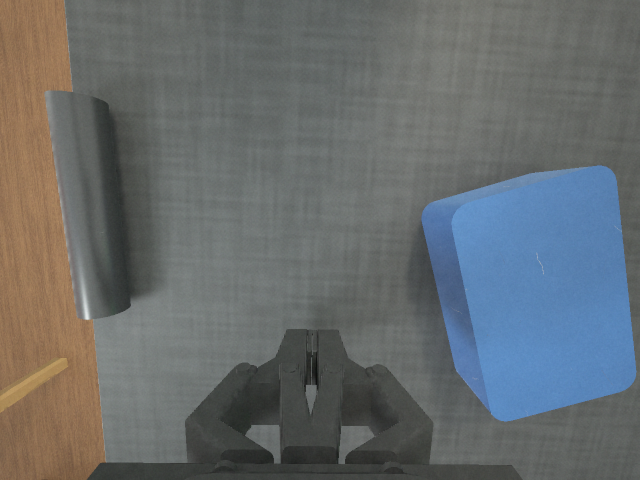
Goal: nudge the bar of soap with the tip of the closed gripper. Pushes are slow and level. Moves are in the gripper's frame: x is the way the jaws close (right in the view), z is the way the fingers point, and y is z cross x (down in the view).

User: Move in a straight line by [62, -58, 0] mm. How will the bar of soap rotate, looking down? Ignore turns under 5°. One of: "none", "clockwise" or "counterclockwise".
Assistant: clockwise
